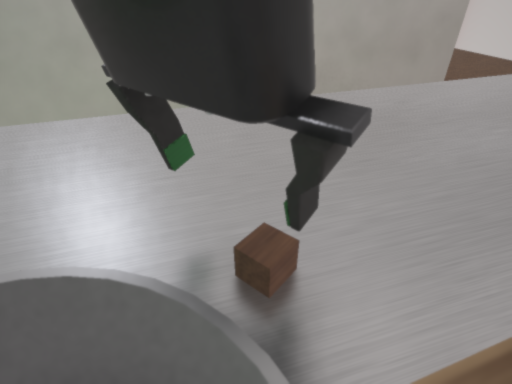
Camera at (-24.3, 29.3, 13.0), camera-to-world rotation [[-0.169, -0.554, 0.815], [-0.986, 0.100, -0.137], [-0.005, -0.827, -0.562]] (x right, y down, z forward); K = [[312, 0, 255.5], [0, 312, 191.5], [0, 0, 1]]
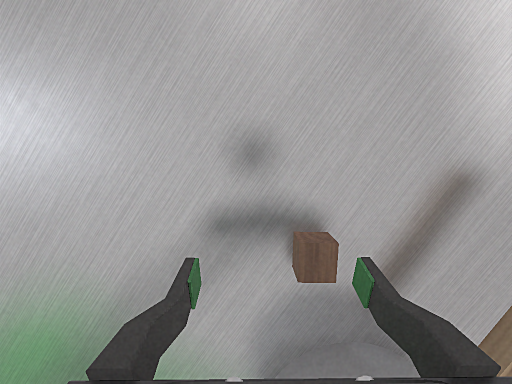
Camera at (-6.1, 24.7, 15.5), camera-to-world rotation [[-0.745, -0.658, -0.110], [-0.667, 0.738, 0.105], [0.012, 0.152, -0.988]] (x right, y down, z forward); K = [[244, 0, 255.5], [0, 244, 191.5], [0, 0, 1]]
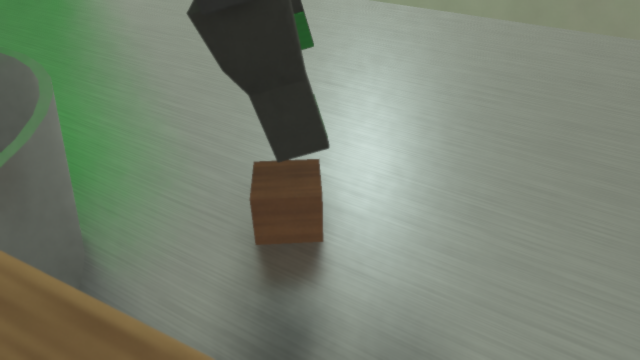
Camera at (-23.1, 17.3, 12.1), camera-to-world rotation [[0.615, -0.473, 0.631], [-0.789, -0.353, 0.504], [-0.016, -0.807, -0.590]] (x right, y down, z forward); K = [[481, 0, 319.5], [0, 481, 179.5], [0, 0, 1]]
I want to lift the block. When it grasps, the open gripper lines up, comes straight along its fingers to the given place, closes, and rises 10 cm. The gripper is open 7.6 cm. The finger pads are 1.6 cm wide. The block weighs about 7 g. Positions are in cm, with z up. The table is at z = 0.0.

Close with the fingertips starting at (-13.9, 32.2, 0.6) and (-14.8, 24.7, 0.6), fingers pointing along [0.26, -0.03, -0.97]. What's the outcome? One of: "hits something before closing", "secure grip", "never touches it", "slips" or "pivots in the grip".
slips
